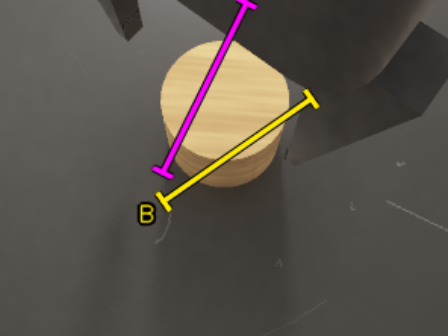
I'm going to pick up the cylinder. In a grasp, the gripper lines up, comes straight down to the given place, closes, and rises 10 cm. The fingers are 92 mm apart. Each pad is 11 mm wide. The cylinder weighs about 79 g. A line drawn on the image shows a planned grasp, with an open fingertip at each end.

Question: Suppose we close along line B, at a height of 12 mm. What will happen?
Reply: It's held firmly, and lifts cleanly.
